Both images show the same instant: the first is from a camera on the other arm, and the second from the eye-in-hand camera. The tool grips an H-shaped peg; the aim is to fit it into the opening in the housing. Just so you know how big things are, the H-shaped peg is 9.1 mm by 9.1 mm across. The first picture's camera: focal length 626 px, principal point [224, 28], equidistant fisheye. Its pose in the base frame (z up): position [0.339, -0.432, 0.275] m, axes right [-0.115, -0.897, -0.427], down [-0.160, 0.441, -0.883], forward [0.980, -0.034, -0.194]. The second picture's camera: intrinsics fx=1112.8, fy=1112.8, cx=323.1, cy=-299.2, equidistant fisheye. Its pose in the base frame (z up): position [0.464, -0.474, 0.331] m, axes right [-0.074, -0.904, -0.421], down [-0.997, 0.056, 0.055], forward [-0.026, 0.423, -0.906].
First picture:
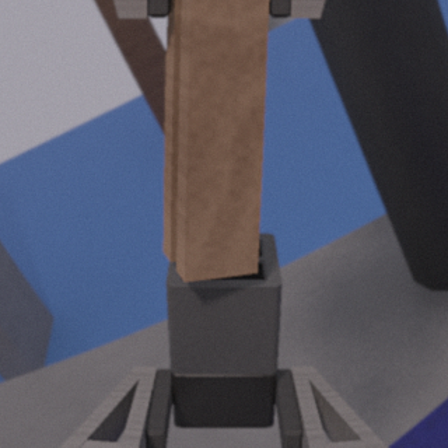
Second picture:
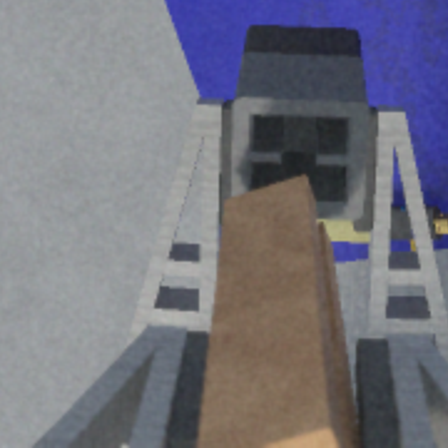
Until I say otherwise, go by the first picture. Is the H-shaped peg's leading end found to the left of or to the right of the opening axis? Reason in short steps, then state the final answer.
Tip at [208, 262], opening at [223, 258]
Gap along the axis ≈ 3.1 mm
Pushed straight in, it lands at [209, 283]
Its miss has a component of 15.0 px to the left
Scale that way ≈ 7.72 px/mm
Offset = 15.0 / 7.72 = 1.9 mm
So: left
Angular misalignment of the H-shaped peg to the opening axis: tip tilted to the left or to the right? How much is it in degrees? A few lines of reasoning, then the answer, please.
Tip at [208, 262]
30 mm back along its center line: [215, 18]
If it were straight, that would be at [206, 20]
The difference has a component of 8.8 px to the right
At about 8.92 px/mm, that's 8.8 / 8.92 = 1.0 mm
Its rear end leans asin(1.0 / 30) = 2° that way, so its tip points to the left
So: left, 2 degrees
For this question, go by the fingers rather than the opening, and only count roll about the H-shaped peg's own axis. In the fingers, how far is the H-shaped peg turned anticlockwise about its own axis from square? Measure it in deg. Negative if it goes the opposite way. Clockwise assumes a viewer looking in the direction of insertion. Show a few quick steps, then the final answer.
Across its tip, its midline runs from [173, 266] to [242, 258]
Square in the fingers, that would run from [172, 260] to [245, 263]
So it's rolled about 21° anticlockwise
So: 21
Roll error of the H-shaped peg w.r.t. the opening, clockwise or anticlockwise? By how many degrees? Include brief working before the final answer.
Across its tip, its midline runs from [173, 266] to [242, 258]
Matched to the opening, that would run from [172, 260] to [245, 263]
So it's rolled about 21° anticlockwise
So: anticlockwise, 21 degrees
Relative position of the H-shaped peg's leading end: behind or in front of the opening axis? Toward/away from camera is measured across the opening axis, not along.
in front
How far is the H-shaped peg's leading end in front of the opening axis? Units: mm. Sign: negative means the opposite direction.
6.3
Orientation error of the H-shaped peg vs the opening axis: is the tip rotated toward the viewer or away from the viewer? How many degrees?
toward, 6 degrees
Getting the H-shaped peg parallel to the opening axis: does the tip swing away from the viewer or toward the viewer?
away
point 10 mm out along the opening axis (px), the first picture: [223, 191]
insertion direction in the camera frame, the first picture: [0.00, 0.99, 0.16]
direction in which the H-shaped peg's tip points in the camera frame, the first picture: [-0.03, 1.00, 0.05]
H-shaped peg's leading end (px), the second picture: [279, 223]
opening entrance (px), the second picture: [299, 160]
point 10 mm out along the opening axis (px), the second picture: [297, 201]
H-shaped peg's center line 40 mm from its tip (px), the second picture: [283, 414]
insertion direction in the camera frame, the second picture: [-0.01, -0.03, 1.00]
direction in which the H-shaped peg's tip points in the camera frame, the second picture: [-0.04, 0.08, 1.00]
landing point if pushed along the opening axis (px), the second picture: [280, 210]
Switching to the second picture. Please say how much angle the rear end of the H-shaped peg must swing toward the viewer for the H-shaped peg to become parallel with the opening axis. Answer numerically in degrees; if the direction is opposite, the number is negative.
-6
